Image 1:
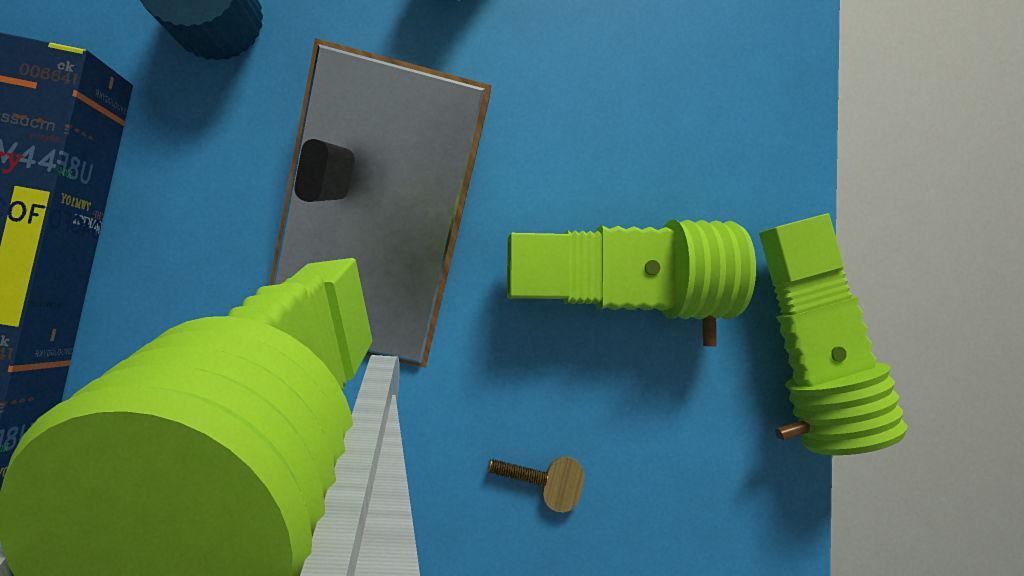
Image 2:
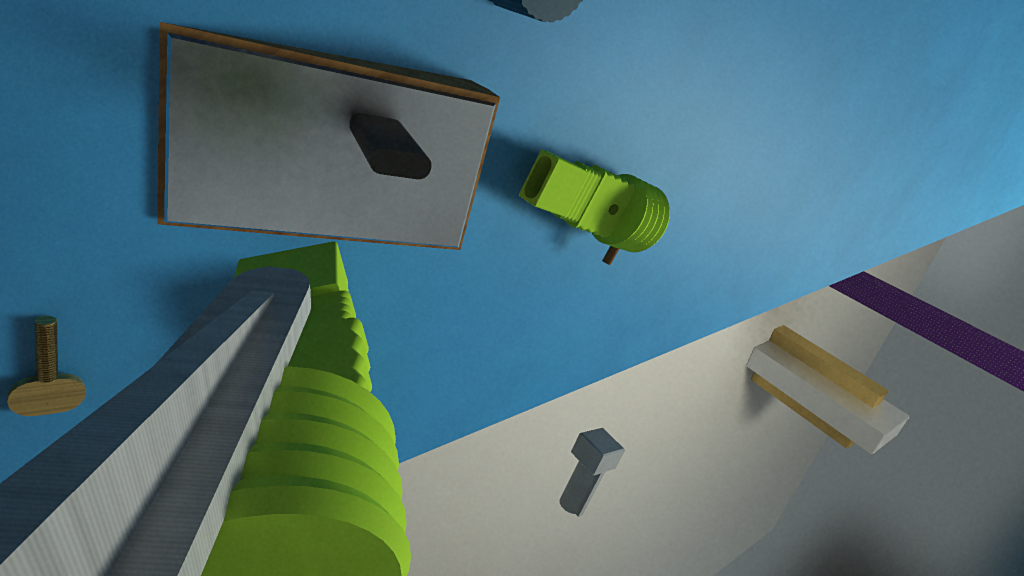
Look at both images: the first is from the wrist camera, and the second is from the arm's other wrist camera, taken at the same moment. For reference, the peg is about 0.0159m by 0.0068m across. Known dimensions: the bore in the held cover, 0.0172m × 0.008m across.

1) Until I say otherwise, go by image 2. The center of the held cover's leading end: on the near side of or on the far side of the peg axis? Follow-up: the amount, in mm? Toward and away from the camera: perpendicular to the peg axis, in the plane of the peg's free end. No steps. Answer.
4 mm to the far side
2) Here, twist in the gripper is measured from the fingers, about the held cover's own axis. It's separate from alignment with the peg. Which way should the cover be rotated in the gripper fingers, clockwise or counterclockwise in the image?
Clockwise
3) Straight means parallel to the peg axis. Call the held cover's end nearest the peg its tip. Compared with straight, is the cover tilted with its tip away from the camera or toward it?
It's tilted with its tip away from the camera.
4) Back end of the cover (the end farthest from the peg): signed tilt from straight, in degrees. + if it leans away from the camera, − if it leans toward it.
-3°
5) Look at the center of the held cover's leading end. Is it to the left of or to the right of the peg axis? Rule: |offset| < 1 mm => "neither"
left
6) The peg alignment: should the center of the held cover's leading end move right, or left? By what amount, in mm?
32 mm right
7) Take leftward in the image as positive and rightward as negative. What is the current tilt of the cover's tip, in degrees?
-7°
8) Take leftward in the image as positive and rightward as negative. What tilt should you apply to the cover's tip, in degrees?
7°
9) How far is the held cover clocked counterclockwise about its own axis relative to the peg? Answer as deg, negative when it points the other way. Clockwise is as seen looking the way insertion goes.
21
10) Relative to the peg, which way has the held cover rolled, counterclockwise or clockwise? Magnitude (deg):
21° counterclockwise
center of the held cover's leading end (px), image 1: (340, 304)
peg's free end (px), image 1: (311, 170)
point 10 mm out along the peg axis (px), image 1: (299, 169)
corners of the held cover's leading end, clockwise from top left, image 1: (305, 263), (355, 257), (373, 343), (325, 349)
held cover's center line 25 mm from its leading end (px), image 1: (305, 348)
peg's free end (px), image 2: (401, 164)
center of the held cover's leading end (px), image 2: (295, 271)
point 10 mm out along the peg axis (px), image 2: (410, 178)
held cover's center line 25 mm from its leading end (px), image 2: (287, 338)
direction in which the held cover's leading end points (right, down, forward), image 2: [-0.26, -0.50, 0.83]
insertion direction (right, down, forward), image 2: [-0.38, -0.50, 0.78]
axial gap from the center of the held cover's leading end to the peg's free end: 26 mm
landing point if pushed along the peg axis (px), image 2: (285, 220)
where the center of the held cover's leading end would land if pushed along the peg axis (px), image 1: (363, 284)
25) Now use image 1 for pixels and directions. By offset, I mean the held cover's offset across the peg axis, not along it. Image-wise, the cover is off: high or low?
Low
